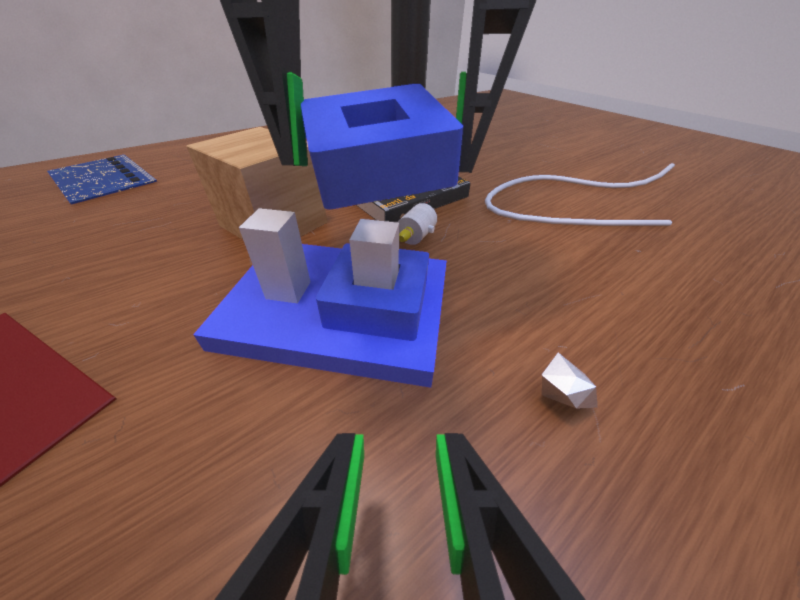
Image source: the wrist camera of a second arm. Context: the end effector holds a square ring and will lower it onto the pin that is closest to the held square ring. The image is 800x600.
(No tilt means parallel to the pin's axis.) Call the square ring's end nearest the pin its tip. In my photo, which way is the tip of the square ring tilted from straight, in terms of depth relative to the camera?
Away from the camera
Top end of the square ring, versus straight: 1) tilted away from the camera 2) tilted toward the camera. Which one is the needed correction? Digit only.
1
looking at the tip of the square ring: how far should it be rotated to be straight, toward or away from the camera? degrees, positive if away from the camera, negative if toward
-6°
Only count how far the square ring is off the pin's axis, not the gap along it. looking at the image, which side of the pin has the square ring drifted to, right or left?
right
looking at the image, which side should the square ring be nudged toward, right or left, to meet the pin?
left
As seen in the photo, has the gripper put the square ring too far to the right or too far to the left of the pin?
It has put it too far to the right.
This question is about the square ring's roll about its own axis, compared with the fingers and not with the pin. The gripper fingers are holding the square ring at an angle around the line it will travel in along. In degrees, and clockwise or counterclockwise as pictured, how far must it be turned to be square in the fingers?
25 degrees, clockwise
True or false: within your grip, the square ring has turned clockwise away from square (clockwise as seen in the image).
False
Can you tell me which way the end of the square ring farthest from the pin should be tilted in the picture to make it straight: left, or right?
Right
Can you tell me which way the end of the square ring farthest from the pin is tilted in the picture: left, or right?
Left
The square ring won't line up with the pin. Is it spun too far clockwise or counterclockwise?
It's spun 25° too far counterclockwise.
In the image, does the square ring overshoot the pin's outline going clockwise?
No.
